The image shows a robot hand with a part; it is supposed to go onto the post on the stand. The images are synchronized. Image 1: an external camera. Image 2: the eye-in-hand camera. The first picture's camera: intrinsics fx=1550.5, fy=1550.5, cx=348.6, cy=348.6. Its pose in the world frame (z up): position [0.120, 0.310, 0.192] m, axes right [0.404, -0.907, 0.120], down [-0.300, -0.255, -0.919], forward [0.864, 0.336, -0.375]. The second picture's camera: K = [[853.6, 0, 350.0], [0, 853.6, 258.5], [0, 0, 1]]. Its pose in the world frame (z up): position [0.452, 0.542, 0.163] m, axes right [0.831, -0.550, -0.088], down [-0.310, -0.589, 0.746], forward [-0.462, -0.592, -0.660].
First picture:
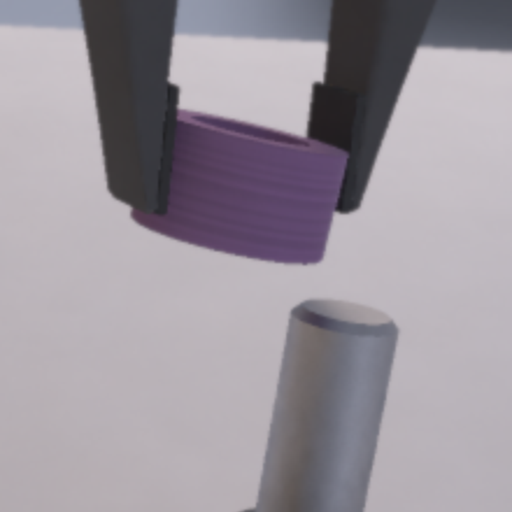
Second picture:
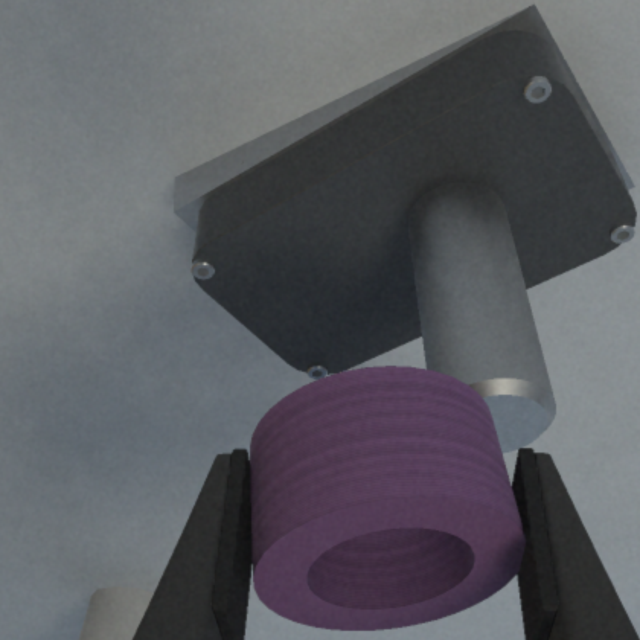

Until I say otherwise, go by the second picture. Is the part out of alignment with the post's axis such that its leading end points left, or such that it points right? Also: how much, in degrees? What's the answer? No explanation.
3.9° left
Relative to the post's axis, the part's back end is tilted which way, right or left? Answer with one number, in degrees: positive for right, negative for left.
3.9
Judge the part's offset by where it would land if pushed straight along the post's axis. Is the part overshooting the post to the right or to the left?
left
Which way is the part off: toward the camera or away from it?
Toward the camera, 16 mm.
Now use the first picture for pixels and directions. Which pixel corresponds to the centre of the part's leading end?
[227, 237]
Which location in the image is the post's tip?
[346, 311]
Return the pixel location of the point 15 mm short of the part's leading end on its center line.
[243, 164]
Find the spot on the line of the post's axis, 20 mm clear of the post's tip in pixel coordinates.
[364, 215]
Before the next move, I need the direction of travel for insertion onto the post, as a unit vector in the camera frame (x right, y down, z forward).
[-0.18, 0.95, 0.24]
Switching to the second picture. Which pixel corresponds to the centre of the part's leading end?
[372, 442]
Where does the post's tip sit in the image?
[496, 425]
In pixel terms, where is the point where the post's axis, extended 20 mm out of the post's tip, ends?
[516, 527]
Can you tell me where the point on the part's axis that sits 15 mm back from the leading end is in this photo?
[384, 528]
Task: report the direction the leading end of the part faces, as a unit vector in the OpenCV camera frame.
[-0.11, -0.69, 0.72]
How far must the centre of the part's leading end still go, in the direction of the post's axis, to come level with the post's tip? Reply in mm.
11 mm
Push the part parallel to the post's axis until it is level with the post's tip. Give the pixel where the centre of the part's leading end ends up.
[368, 387]
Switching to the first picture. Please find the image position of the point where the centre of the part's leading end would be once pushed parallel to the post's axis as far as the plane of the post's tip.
[218, 291]
